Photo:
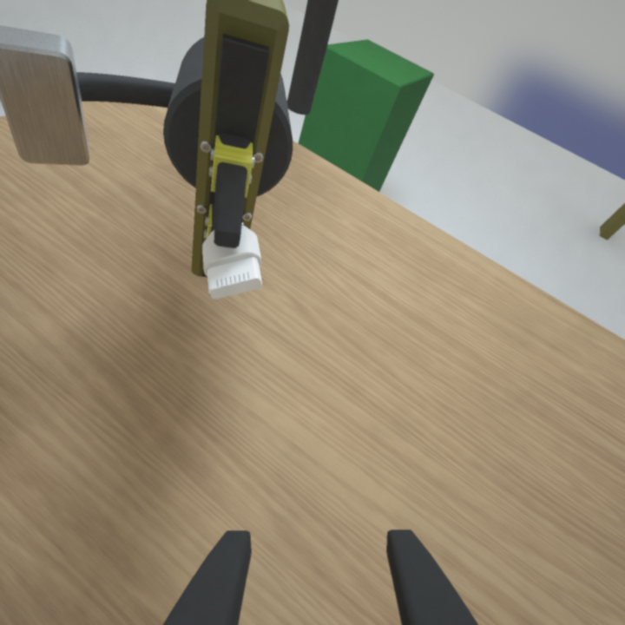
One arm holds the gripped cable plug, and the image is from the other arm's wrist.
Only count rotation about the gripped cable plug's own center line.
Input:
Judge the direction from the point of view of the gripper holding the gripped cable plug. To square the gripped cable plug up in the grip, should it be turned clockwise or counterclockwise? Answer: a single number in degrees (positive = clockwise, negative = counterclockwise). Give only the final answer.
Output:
-24

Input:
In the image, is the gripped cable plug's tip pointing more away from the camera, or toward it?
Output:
Toward

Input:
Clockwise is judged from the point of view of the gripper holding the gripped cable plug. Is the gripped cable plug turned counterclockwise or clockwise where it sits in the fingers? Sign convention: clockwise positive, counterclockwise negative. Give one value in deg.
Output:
24
